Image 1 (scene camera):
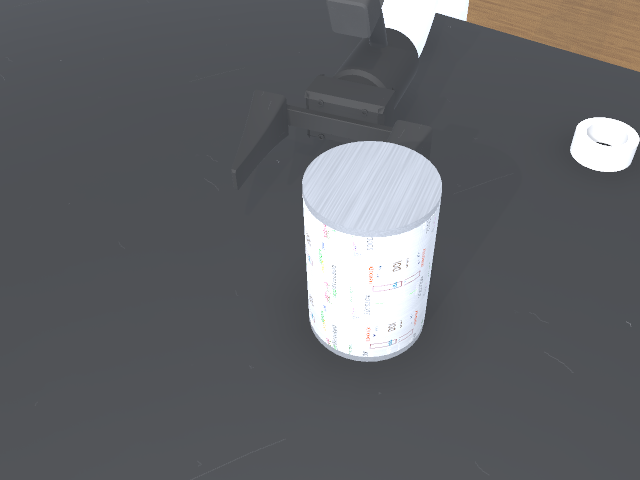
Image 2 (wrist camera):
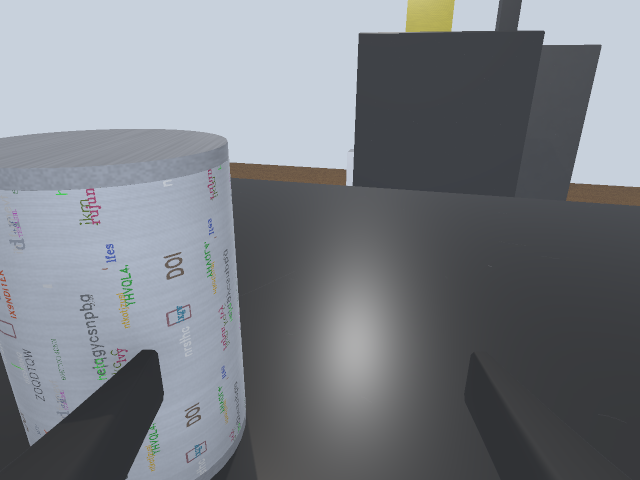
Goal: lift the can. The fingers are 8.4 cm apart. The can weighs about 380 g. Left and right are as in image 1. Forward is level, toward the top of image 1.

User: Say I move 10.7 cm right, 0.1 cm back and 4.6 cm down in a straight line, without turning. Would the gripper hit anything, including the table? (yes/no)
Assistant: yes
